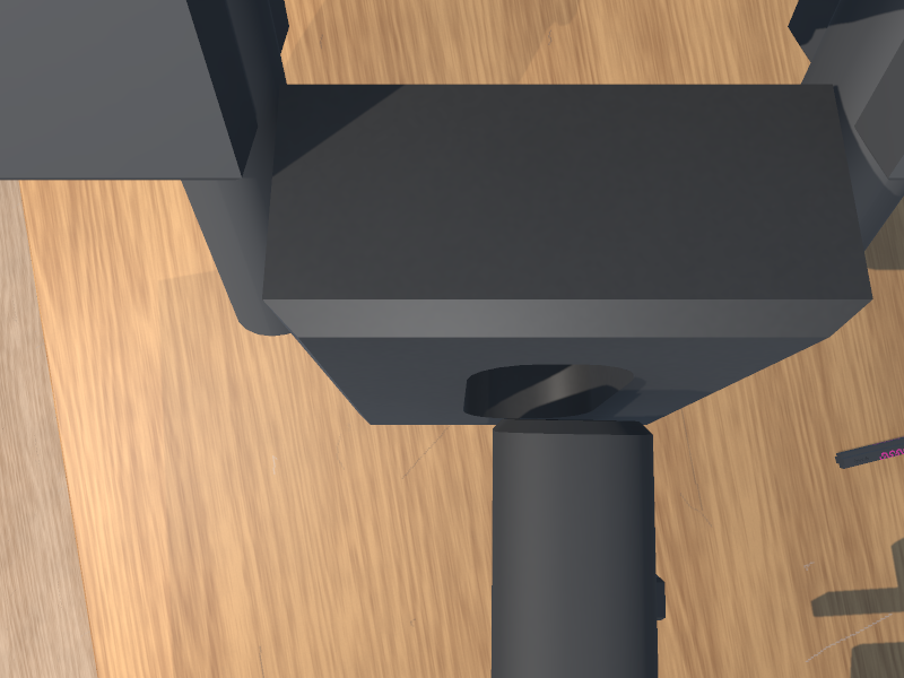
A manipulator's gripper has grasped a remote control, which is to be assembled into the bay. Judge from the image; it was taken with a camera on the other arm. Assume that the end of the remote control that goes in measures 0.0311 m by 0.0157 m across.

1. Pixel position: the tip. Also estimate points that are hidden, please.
[561, 419]
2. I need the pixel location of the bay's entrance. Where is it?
[537, 397]
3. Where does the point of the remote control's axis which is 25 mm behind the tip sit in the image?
[562, 646]
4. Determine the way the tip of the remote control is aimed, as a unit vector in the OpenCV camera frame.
[0.01, -0.99, 0.12]
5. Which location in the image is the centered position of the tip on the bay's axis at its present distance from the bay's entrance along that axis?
[538, 417]
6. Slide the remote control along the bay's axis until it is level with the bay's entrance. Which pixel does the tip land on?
[560, 399]
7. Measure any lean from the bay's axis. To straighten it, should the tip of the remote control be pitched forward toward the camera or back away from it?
The tip should be pitched back away from the camera.
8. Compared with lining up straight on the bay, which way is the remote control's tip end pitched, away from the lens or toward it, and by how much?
Toward the lens, 8.7°
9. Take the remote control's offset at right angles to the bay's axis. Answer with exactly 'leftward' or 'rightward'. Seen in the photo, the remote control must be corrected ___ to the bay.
leftward
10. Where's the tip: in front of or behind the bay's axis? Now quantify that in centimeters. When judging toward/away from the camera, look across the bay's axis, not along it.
Behind, 0.20 cm
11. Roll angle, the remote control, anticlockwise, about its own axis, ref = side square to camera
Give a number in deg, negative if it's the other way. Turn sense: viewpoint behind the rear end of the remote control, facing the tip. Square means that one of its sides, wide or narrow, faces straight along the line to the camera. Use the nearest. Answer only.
-6.6
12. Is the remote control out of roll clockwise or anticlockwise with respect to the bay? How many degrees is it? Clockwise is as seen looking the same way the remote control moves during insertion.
Anticlockwise, 3.2°
